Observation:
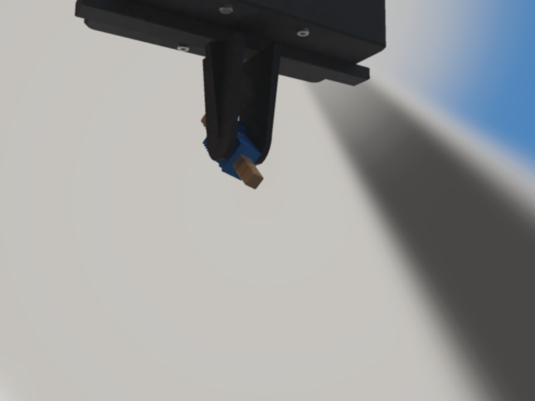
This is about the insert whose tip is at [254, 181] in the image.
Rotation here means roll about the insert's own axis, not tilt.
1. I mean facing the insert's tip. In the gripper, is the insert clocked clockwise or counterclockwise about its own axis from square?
Clockwise
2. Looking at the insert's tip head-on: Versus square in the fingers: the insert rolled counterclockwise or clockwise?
Clockwise
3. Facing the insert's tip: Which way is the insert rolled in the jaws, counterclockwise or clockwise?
Clockwise
